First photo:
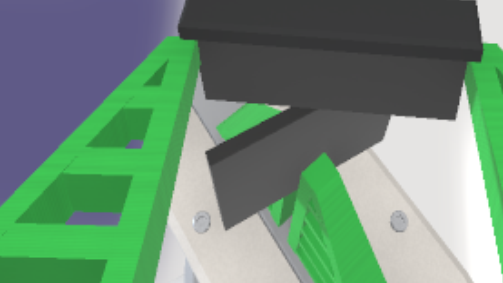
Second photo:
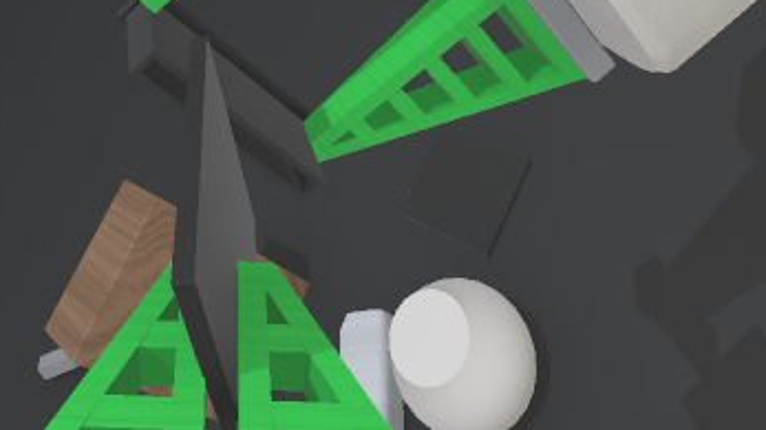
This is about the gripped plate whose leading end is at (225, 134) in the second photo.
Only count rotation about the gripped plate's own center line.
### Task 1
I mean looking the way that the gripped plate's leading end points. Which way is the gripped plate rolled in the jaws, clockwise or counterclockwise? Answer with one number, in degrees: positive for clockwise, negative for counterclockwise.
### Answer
-12.1
